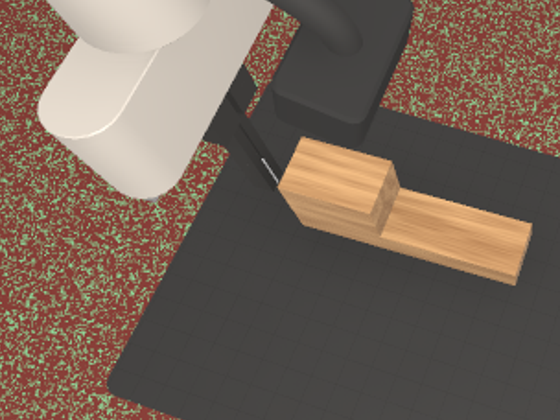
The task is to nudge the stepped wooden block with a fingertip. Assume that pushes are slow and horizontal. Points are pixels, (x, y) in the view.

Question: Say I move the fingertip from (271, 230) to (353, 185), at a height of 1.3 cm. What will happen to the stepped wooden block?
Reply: It slides, and turns clockwise by about 30° (seen from above).

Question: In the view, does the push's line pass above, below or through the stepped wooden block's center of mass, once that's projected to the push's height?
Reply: Above it

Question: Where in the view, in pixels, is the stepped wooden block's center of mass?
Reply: (385, 209)

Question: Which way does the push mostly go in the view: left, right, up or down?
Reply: right
